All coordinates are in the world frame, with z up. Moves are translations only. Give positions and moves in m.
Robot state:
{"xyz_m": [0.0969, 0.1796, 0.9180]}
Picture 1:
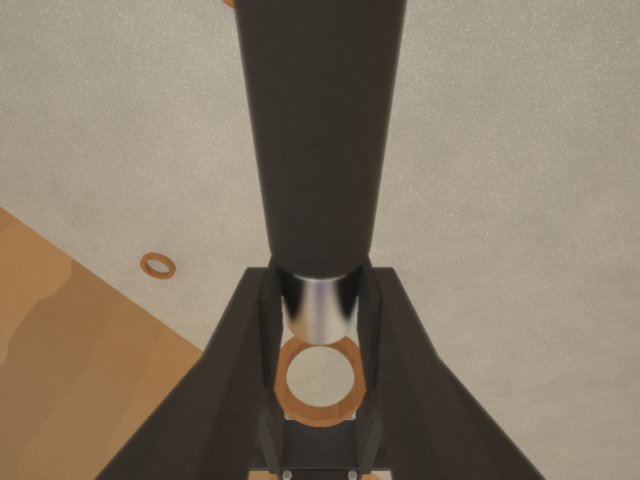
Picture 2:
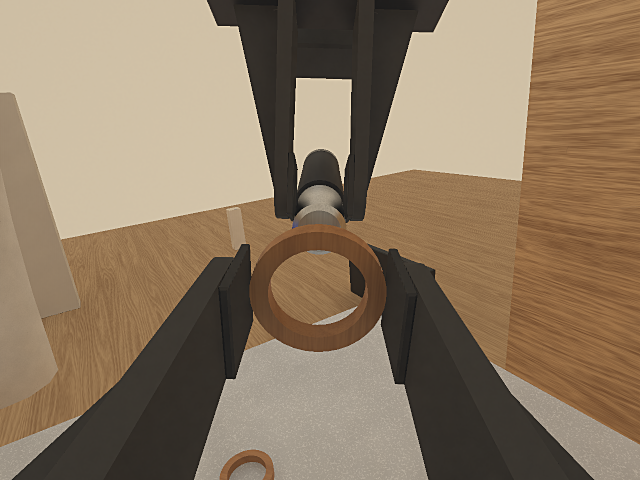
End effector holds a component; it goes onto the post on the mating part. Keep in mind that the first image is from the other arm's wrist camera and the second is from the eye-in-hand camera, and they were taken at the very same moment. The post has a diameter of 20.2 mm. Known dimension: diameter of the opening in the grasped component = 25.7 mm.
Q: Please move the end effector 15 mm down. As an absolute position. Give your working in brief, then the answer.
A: Now at [0.0969, 0.1796, 0.9180]
Move by [0.0000, 0.0000, -0.0150]
x: 0.0969 + 0.0000 = 0.0969
y: 0.1796 + 0.0000 = 0.1796
z: 0.9180 - 0.0150 = 0.9030
Answer: [0.0969, 0.1796, 0.9030]
